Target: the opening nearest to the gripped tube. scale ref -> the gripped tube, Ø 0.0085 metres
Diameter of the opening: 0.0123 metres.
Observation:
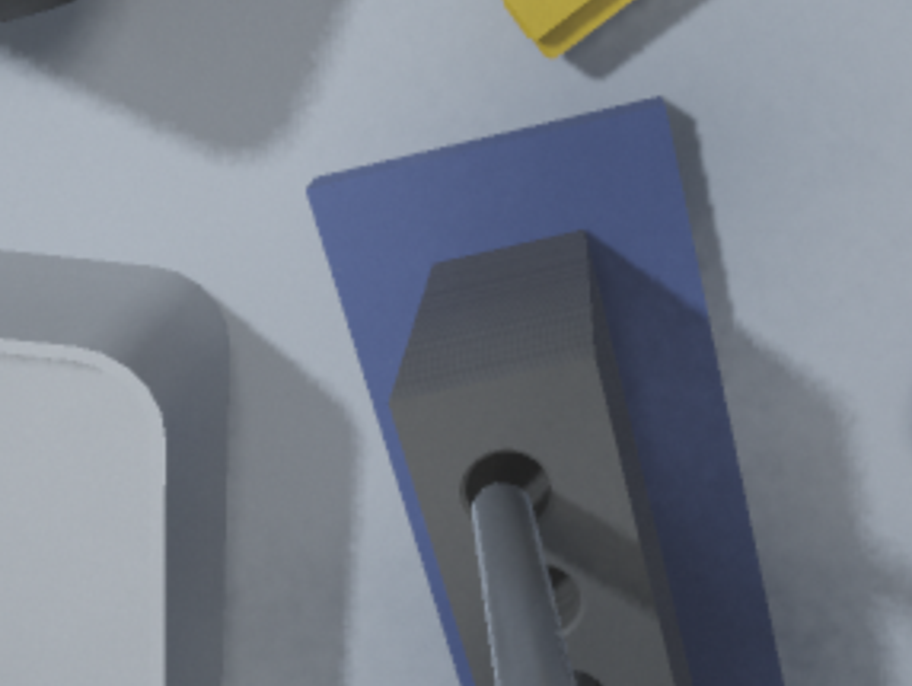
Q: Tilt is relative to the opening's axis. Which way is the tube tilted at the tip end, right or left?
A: Left
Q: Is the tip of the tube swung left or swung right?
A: It's swung left.
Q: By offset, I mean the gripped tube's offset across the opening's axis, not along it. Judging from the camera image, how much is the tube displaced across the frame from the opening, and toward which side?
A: 1 mm toward the left
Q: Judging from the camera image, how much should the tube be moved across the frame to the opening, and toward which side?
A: 1 mm toward the right
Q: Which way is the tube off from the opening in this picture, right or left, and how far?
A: Left, 1 mm
